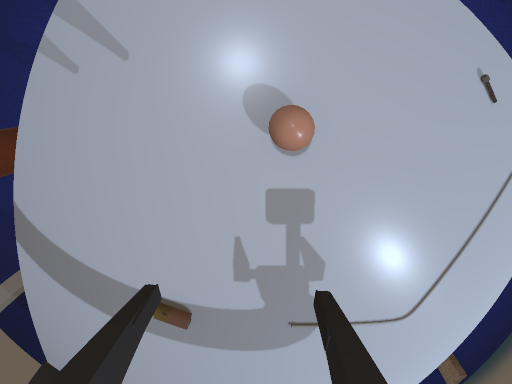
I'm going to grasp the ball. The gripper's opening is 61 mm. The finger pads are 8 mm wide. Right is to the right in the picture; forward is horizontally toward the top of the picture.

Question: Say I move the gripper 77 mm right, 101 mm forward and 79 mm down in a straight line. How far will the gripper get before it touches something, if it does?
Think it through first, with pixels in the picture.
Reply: Path of the gripper's tip: [234, 297] to [365, 71]
Height above the table: 175 mm to 95 mm
Nothing is in the way.
Answer: All the way
